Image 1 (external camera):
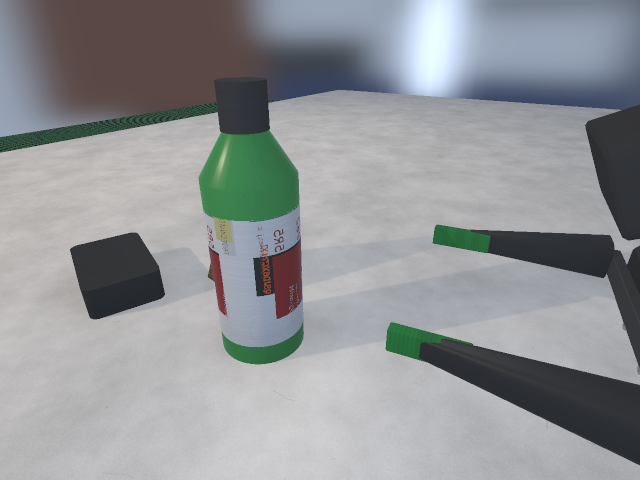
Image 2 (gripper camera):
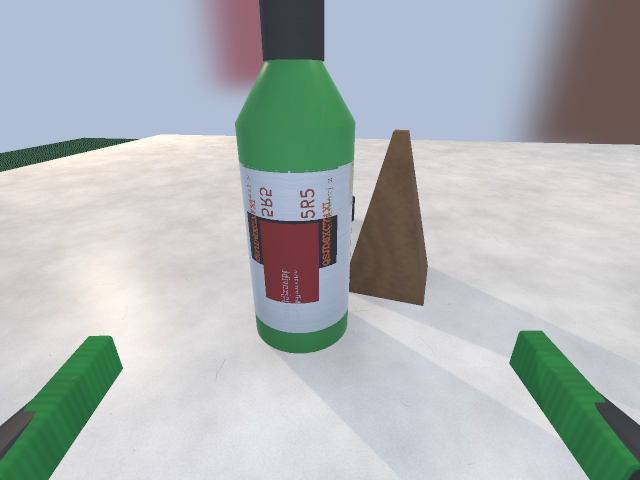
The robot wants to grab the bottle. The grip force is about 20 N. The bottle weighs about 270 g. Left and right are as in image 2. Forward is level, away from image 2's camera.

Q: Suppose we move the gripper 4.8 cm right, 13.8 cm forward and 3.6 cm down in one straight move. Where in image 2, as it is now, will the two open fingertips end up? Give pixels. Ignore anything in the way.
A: (308, 246) and (465, 245)

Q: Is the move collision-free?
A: No.

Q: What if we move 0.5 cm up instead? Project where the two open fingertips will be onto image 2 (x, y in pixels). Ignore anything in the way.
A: (113, 337) and (517, 332)

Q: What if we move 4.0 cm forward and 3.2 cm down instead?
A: (189, 339) and (446, 336)

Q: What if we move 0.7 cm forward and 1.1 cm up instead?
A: (121, 303) and (509, 299)

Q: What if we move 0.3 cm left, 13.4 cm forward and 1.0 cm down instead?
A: (229, 213) and (397, 211)

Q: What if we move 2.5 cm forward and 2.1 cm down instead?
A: (170, 344) and (464, 340)

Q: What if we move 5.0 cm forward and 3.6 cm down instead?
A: (198, 332) and (437, 330)

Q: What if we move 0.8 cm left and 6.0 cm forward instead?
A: (175, 251) and (423, 249)
